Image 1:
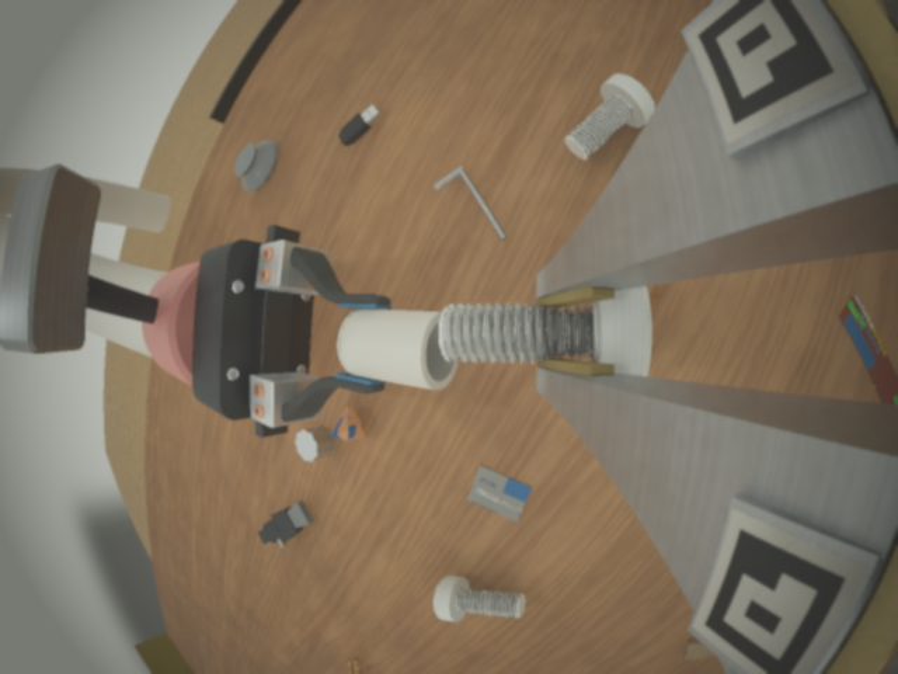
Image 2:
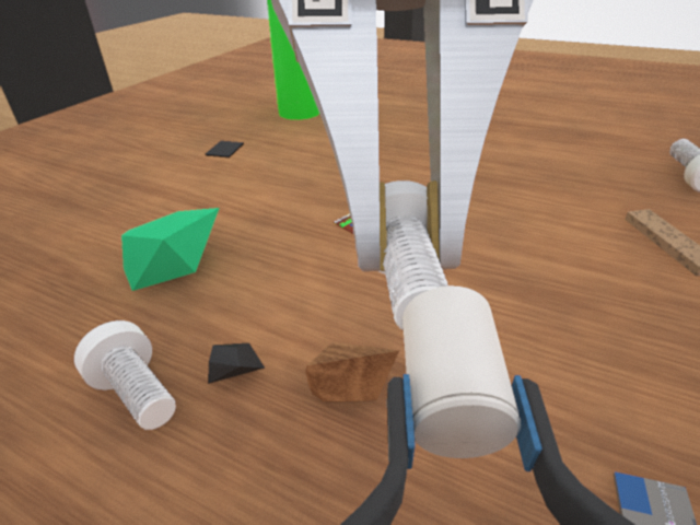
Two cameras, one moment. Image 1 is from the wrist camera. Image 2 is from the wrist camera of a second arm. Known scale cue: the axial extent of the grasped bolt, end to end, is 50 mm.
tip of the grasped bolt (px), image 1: (448, 333)
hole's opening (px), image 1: (442, 351)
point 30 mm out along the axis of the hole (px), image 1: (550, 362)
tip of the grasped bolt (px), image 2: (424, 313)
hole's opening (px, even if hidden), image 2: (446, 317)
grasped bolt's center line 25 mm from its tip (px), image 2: (410, 260)
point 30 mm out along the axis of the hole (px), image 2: (433, 242)
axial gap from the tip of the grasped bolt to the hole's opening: 1.5 mm
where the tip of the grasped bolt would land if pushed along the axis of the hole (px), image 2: (425, 318)
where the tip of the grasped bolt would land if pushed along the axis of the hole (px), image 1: (444, 332)
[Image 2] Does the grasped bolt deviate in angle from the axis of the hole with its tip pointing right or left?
right
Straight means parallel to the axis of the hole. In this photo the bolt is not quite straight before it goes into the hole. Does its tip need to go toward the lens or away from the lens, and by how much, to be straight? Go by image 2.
Away from the lens, 7°
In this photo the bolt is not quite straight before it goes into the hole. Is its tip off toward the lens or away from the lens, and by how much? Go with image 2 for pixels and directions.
Toward the lens, 7°
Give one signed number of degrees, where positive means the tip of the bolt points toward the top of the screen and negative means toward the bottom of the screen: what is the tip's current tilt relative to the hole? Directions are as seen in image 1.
-5
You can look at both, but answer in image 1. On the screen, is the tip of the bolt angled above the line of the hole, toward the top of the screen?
No
